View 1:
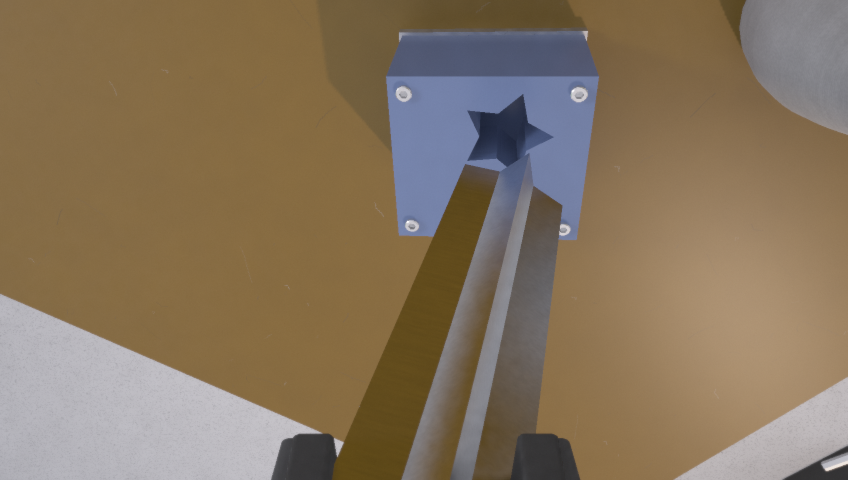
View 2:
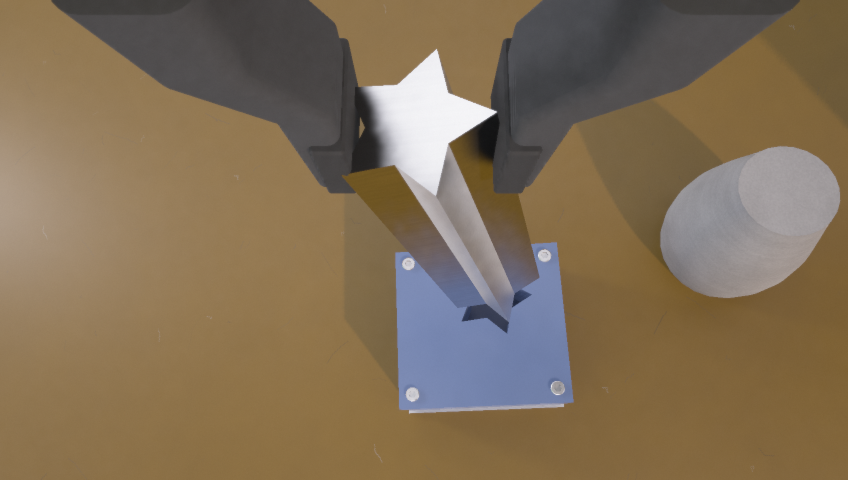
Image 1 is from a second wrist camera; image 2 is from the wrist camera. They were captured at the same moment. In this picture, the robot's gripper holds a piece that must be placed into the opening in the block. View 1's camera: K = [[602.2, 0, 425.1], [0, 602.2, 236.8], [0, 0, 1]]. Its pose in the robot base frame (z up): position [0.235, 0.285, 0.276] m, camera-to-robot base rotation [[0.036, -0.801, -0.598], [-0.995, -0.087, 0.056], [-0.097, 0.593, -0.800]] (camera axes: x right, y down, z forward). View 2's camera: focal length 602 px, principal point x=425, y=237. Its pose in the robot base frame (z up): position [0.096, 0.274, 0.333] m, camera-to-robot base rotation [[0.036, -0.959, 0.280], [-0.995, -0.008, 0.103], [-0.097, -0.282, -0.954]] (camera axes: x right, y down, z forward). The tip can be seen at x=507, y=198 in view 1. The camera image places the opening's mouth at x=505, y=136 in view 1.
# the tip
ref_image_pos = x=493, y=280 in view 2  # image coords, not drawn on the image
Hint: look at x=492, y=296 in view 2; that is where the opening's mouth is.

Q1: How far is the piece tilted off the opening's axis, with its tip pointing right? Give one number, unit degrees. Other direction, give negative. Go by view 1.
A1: 8

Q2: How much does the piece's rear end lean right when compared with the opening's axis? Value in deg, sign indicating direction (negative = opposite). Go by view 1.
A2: -8

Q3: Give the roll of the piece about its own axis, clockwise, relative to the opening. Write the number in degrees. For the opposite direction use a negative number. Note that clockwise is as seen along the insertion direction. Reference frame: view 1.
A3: 2

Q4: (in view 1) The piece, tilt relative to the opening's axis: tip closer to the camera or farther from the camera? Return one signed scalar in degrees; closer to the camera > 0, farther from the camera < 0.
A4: -4

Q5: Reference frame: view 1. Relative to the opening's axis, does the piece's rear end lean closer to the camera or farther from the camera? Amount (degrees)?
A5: Closer, 4°

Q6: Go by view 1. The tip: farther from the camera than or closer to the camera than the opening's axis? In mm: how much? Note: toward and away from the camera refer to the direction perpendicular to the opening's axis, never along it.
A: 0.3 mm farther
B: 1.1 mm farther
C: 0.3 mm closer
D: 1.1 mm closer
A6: B

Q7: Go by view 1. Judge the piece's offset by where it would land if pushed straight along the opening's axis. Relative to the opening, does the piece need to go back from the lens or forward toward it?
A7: Forward toward the lens, 1.1 mm.
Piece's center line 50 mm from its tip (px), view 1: x=477, y=306
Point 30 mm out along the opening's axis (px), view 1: x=506, y=183
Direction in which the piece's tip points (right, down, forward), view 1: [0.24, -0.53, 0.81]
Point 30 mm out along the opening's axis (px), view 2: x=492, y=280
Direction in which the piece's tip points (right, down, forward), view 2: [0.24, 0.33, 0.91]
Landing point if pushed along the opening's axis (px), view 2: x=492, y=299
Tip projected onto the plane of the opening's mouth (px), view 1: x=505, y=139
